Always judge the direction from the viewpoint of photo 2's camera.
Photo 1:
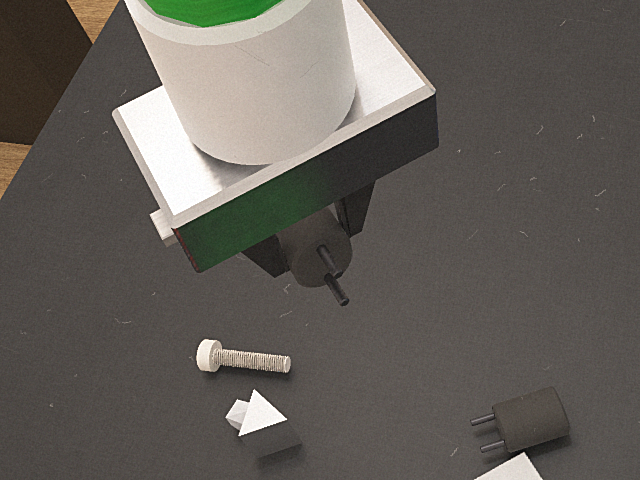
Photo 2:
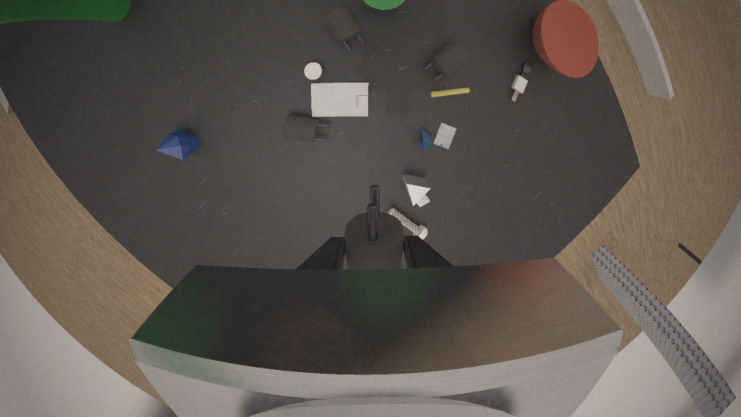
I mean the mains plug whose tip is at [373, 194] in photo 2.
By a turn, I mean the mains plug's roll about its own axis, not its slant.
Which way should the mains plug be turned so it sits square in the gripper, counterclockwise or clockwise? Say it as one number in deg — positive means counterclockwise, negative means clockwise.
3
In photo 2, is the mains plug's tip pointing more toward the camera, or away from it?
toward
